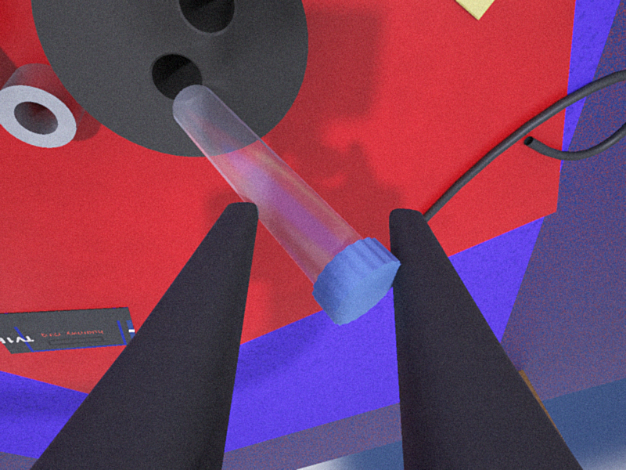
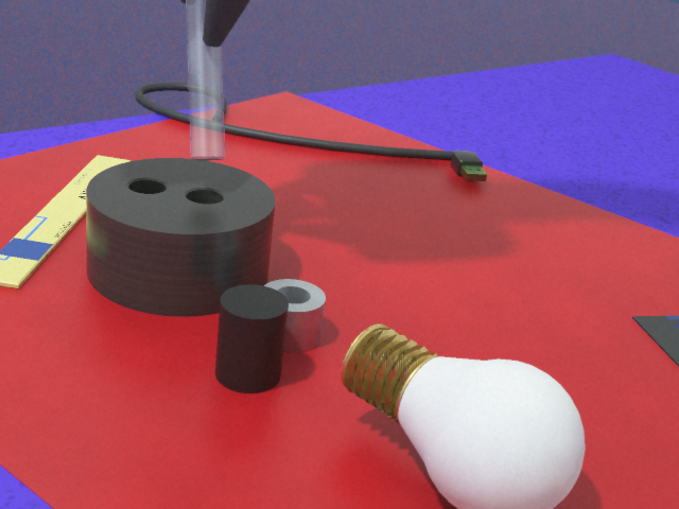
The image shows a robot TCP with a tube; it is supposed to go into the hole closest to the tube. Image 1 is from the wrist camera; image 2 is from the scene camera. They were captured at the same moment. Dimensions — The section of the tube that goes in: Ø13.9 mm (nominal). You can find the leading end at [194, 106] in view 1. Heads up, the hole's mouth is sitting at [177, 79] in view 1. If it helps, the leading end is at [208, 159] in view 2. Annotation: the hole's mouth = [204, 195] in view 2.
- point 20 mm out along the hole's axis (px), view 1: [173, 111]
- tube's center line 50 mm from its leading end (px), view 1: [286, 205]
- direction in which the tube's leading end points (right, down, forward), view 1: [-0.59, -0.64, 0.50]
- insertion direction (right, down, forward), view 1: [-0.19, -0.73, 0.66]
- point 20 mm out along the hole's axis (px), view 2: [207, 150]
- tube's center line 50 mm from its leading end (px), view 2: [204, 36]
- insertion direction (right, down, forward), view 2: [-0.12, 0.89, 0.45]
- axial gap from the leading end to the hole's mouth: 13.8 mm
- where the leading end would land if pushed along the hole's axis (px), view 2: [206, 190]
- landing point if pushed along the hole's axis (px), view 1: [195, 84]

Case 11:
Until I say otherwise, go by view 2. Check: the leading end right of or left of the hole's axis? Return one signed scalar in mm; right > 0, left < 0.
0.4

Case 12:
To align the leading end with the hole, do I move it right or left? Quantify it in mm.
left, 0.4 mm

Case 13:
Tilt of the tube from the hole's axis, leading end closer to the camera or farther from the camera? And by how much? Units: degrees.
closer, 25 degrees

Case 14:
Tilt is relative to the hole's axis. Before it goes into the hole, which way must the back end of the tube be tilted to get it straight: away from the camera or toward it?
The back end must be tilted 25° toward the camera.

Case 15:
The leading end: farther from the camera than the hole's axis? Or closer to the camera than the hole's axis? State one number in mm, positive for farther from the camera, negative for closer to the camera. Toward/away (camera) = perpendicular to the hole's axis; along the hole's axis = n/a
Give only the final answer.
5.4

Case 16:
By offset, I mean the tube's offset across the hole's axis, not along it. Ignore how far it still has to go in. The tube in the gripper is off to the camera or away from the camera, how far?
Away from the camera, 5.4 mm.

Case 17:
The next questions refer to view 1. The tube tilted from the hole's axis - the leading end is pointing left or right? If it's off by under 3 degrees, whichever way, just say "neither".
left

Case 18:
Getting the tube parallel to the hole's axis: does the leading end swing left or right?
right
